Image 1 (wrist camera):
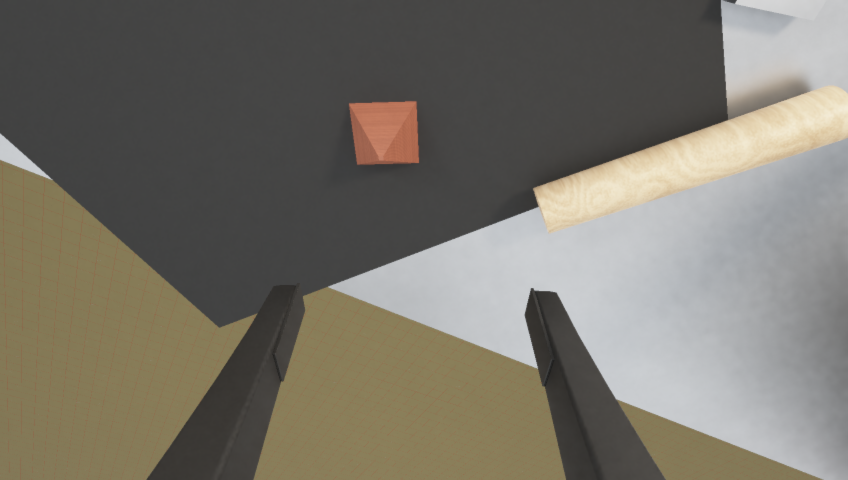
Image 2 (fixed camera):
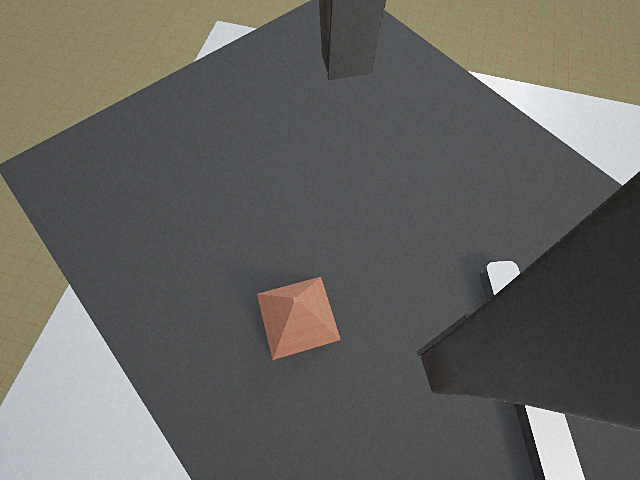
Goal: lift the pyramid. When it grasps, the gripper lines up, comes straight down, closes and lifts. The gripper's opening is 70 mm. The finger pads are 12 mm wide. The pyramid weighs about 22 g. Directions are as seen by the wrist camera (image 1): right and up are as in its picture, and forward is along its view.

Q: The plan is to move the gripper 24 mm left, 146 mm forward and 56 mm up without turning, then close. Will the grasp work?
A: No.
